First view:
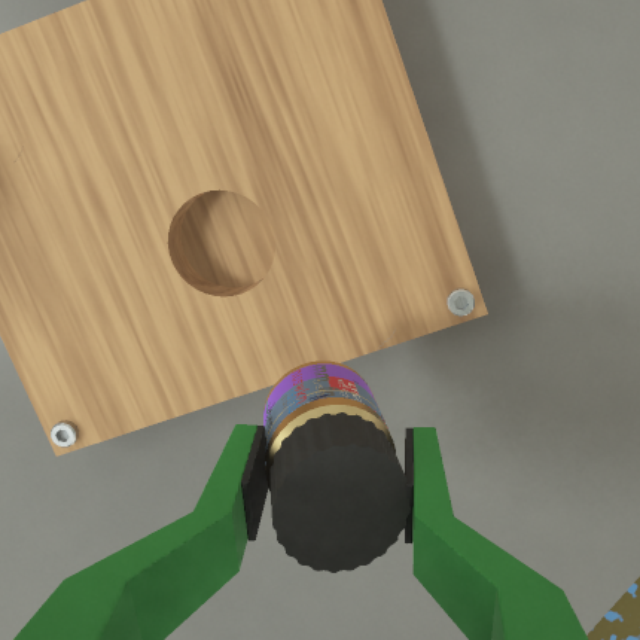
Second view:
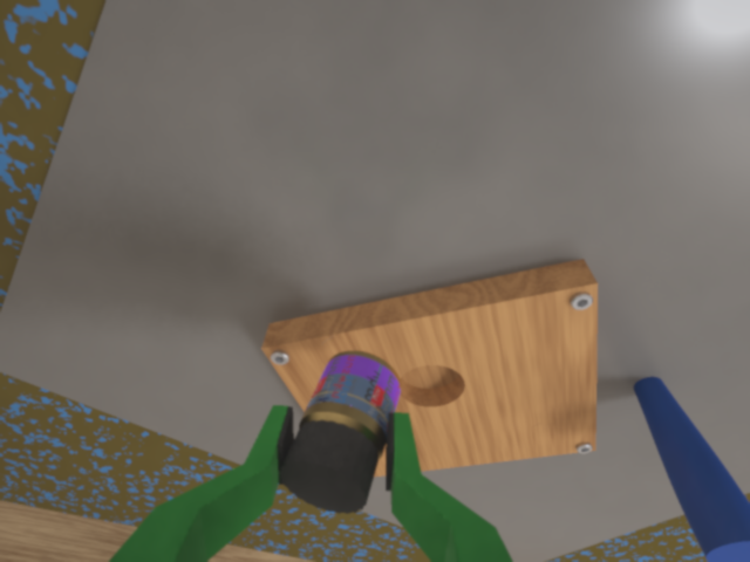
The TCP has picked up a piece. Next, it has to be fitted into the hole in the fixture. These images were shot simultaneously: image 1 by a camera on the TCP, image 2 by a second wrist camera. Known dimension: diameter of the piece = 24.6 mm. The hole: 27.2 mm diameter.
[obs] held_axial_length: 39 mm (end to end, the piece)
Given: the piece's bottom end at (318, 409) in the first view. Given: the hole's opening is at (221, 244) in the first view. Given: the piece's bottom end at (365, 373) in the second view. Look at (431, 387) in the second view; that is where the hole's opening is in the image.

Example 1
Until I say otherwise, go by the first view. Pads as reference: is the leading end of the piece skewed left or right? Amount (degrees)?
13° left
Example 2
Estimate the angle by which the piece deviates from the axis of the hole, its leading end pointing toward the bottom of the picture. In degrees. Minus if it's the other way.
-1
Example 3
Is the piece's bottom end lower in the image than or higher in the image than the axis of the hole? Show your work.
Leading end at (318, 409), hole at (221, 244)
Gap along the axis ≈ 22.4 mm
Pushed straight in, it lands at (330, 372)
Its miss has a component of 127.7 px toward the bottom of the picture
Scale that way ≈ 3.8 px/mm
Offset = 127.7 / 3.8 = 33.6 mm
Answer: lower
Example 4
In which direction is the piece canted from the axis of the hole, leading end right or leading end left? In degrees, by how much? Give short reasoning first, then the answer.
Leading end at (318, 409)
30 mm back along its center line: (336, 481)
If it were straight, that would be at (297, 481)
The difference has a component of 38.6 px right
At about 5.56 px/mm, that's 38.6 / 5.56 = 6.9 mm
Its back end leans asin(6.9 / 30) = 13° that way, so its leading end points left
Answer: 13° left
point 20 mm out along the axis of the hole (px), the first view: (196, 260)
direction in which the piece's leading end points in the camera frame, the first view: [-0.21, -0.18, 0.96]
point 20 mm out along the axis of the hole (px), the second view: (434, 430)
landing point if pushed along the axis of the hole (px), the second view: (368, 324)
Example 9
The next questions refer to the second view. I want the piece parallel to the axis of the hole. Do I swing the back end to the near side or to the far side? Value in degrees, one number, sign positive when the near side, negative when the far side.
-2
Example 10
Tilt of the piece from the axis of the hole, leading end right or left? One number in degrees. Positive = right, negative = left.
+13
